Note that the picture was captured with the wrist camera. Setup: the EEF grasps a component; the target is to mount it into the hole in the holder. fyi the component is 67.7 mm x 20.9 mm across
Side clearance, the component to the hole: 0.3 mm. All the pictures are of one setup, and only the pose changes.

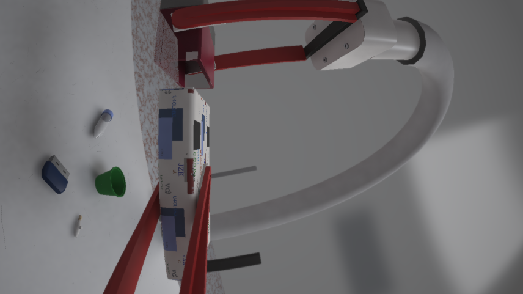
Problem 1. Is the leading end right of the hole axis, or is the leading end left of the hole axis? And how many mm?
0.0 mm
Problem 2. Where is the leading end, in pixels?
(188, 98)
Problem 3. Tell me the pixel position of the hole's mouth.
(189, 77)
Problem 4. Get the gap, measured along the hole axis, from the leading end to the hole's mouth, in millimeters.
15.0 mm

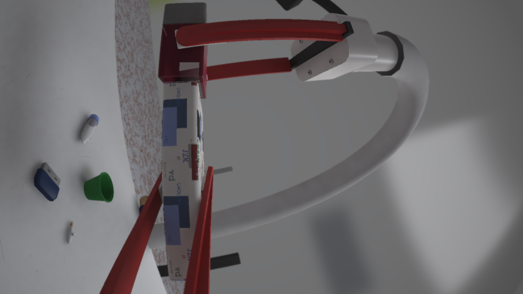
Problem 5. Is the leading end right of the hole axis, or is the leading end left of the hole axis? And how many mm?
0.0 mm
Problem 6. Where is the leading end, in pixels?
(186, 101)
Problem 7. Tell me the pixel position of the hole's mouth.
(186, 89)
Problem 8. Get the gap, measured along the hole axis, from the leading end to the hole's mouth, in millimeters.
8.3 mm

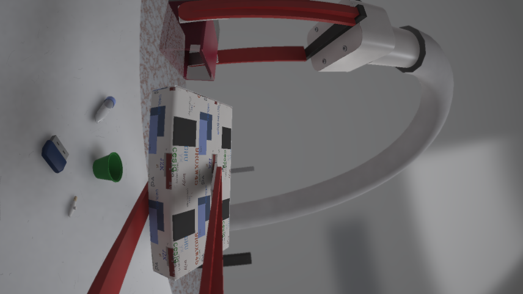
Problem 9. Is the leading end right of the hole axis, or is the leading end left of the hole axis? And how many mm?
Right, 6.2 mm
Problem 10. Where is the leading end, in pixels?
(196, 98)
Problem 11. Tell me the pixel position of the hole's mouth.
(191, 67)
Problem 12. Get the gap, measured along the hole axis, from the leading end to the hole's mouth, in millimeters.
23.5 mm

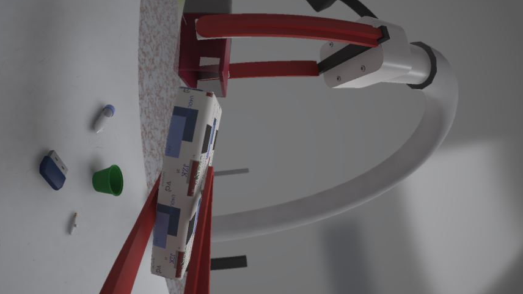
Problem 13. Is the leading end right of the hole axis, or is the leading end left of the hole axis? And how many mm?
Right, 0.5 mm
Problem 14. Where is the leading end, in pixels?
(204, 99)
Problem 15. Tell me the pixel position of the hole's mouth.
(205, 86)
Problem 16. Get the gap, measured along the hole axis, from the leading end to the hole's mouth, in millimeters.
8.6 mm

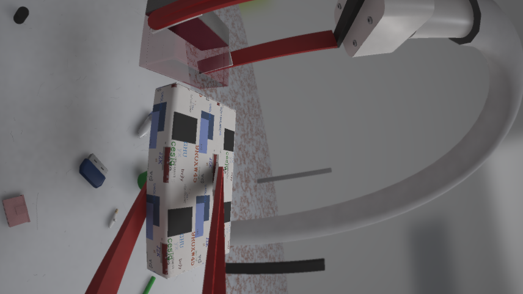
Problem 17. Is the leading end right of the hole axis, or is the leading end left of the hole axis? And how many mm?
Right, 7.1 mm
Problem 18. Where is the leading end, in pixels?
(199, 100)
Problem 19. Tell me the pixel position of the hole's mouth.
(190, 76)
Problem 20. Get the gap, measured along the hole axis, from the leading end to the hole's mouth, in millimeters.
14.0 mm
